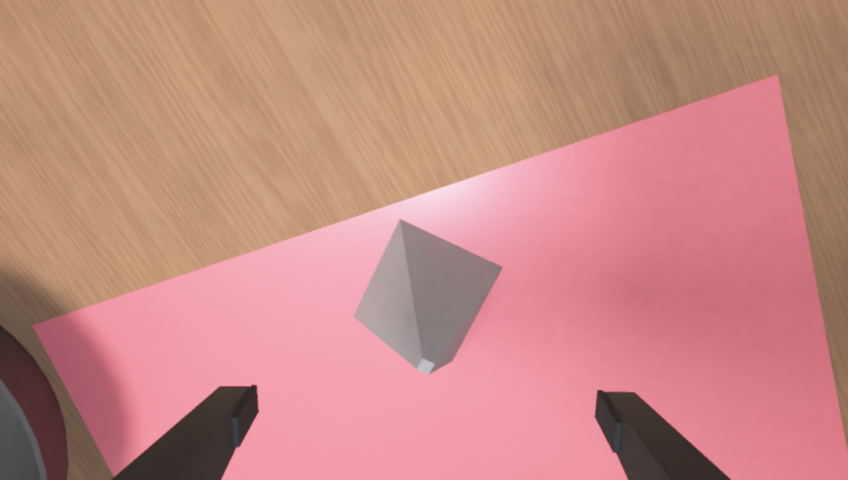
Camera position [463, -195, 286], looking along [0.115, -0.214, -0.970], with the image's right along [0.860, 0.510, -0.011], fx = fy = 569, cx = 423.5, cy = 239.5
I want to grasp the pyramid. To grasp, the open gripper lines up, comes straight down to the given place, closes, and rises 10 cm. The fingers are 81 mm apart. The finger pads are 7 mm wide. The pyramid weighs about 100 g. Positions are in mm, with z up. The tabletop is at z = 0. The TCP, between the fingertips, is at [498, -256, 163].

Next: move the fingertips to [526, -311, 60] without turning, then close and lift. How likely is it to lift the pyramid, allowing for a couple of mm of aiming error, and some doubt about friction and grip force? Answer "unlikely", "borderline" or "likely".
unlikely
